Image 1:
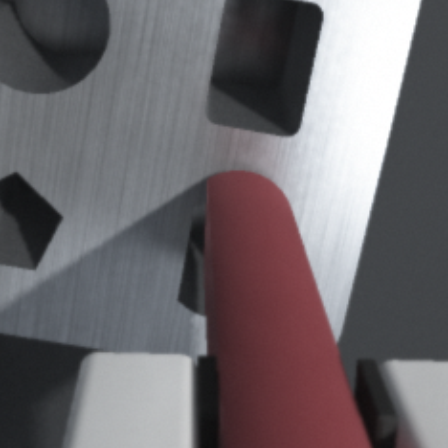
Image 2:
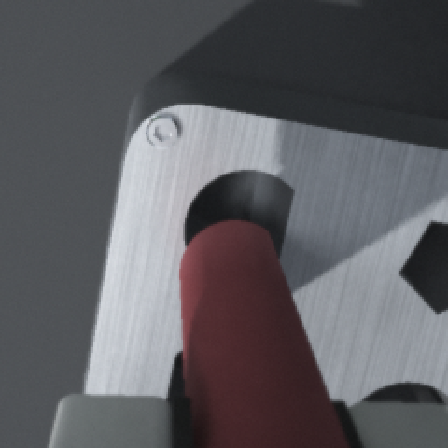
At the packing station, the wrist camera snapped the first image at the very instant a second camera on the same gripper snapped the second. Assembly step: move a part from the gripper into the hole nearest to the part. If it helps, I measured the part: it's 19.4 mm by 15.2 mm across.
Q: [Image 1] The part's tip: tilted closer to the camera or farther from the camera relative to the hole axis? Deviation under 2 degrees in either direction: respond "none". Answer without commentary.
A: none

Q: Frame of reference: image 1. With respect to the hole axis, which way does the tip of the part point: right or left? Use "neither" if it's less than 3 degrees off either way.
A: neither

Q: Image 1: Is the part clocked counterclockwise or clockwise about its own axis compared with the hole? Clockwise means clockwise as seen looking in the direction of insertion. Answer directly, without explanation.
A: counterclockwise

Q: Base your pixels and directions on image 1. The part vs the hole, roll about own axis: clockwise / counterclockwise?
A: counterclockwise

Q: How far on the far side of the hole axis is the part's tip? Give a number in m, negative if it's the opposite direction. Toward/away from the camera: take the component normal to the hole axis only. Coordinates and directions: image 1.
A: -0.007
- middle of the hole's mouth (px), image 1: [224, 261]
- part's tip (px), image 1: [237, 225]
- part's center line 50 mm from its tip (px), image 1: [254, 341]
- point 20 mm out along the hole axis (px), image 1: [226, 302]
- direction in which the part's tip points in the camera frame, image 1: [-0.05, -0.29, 0.95]
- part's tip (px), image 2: [234, 273]
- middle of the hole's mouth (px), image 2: [246, 231]
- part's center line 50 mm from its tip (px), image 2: [259, 387]
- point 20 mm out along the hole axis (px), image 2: [258, 264]
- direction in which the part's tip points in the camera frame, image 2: [-0.05, -0.29, 0.95]
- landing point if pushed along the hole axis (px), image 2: [233, 270]
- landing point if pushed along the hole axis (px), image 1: [237, 221]
